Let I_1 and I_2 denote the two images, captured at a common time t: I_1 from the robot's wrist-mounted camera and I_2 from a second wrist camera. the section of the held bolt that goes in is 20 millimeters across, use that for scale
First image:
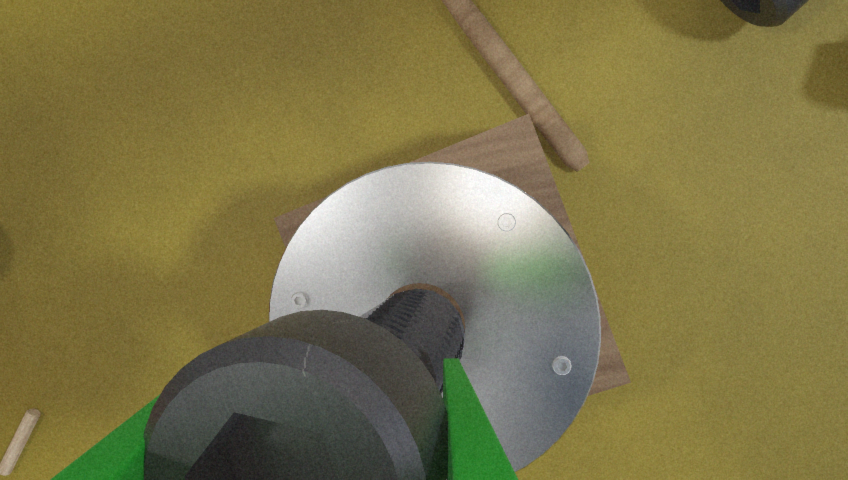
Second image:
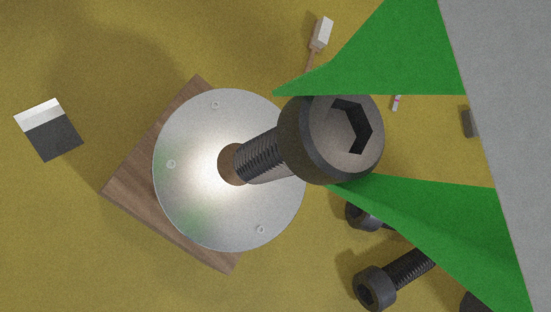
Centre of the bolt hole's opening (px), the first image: (420, 326)
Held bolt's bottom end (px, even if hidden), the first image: (419, 334)
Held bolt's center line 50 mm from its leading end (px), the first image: (335, 425)
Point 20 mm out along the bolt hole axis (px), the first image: (404, 352)
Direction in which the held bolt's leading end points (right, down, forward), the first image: [0.21, -0.08, 0.98]
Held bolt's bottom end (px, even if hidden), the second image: (252, 163)
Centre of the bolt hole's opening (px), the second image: (237, 164)
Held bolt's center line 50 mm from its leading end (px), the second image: (313, 139)
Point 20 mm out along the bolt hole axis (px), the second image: (254, 160)
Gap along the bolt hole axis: 12.5 mm
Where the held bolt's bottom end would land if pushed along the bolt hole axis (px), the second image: (242, 165)
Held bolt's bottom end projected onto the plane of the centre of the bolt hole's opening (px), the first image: (428, 319)
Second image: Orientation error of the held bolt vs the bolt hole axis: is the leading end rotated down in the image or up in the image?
Down
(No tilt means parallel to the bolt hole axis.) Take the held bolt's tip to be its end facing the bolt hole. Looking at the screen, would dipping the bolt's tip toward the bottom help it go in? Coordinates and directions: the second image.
No
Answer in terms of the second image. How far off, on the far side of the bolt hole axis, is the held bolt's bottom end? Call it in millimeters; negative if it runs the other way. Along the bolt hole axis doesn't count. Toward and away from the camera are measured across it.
+2.2
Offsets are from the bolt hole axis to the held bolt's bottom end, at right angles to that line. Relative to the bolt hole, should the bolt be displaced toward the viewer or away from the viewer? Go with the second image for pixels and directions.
Toward the viewer
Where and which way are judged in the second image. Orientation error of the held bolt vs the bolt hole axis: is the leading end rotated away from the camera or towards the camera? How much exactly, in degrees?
Towards, 1°
